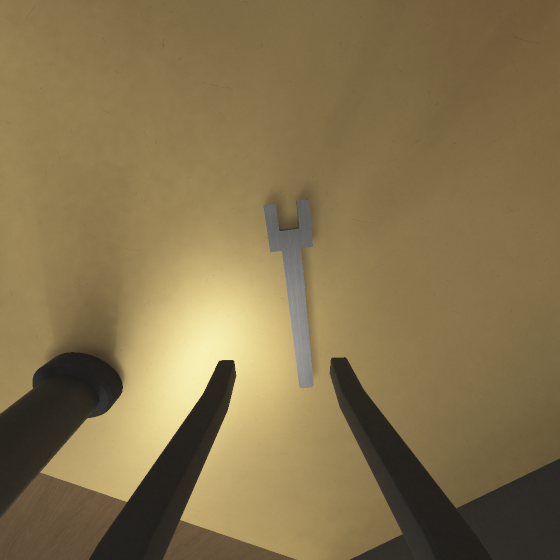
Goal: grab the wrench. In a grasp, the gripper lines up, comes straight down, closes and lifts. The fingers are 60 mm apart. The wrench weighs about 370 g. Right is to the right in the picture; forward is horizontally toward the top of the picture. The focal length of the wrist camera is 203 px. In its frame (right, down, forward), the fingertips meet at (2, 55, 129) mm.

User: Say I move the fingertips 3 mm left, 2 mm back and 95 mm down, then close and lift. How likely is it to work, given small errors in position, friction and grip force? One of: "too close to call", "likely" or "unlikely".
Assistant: too close to call
